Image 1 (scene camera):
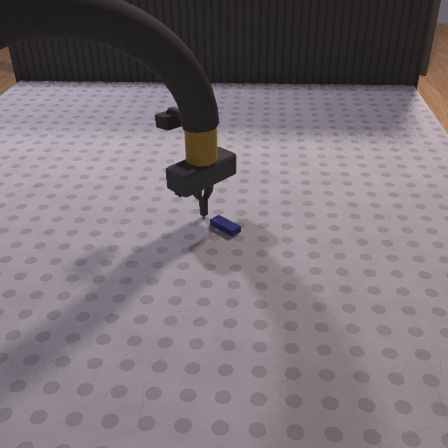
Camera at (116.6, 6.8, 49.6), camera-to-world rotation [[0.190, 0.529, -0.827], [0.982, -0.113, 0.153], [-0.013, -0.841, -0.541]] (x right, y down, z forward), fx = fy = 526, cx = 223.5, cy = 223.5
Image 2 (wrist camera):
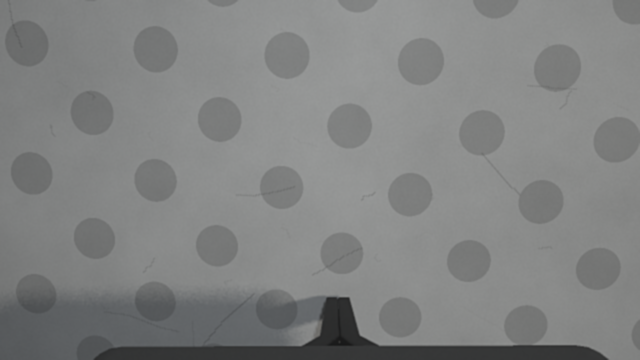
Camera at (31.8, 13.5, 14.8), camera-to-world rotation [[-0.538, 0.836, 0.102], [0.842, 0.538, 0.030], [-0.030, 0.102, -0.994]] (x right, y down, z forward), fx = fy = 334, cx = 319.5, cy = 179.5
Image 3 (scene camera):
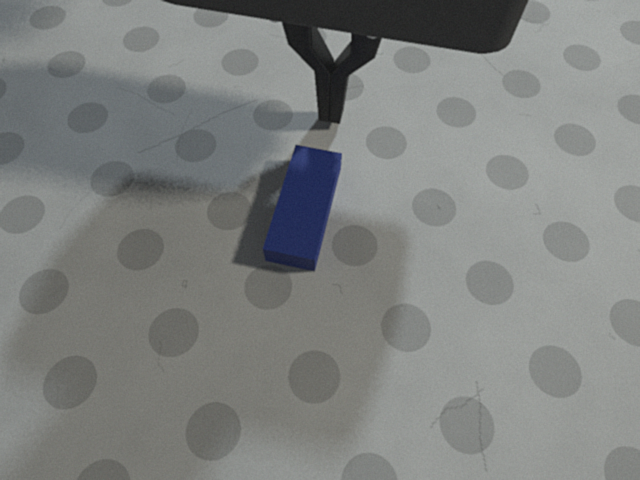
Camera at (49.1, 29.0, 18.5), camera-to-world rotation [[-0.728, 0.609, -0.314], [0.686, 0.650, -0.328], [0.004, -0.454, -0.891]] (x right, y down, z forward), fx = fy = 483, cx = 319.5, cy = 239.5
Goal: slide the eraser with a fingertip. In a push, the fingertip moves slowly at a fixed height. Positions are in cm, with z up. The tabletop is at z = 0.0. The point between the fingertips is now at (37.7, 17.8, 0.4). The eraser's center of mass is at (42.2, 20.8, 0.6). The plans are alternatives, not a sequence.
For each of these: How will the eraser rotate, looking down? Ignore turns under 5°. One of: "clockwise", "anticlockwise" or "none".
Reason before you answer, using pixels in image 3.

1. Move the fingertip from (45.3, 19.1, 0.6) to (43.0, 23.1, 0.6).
Center of mass: (304, 205)
Path: (222, 224) to (327, 254)
Looking along the push, its line passes 1.9 cm right of the center of mass.
Pushing on the right turns it counterclockwise.
Answer: anticlockwise

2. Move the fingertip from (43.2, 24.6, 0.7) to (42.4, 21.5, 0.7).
Center of mass: (304, 205)
Path: (350, 281) to (313, 218)
The line of the push goes through the center of mass.
The fingertip meets that side 49° from head-on, so it slides along it, and the force ends up left of the center of mass.
That turns it clockwise.
Answer: clockwise

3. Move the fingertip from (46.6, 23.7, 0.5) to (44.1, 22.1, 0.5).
Center of mass: (304, 205)
Path: (271, 321) to (290, 254)
The line of the push goes through the center of mass.
That leaves almost no lever to turn it.
Answer: none
